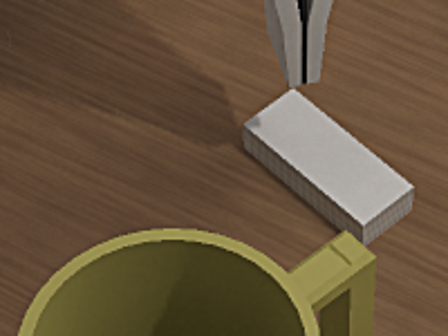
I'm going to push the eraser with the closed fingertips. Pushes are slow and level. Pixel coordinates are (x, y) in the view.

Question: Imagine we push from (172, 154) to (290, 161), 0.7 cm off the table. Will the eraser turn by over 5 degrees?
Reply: Yes
